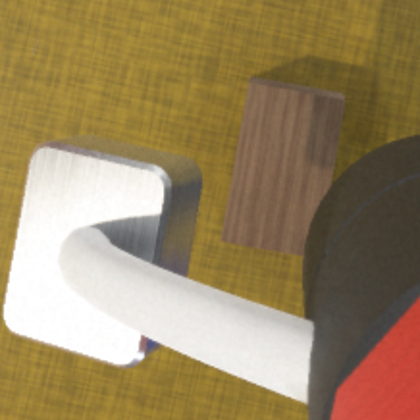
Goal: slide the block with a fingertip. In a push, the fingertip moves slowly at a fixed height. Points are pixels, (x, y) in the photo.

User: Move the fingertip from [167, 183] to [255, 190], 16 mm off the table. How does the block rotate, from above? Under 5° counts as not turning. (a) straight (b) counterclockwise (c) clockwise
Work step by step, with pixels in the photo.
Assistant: In the photo, it goes mostly right.
The center of mass is at [283, 164].
The push's line passes below the center of mass.
Pushing right, below the center of mass, turns it counterclockwise.
Answer: b
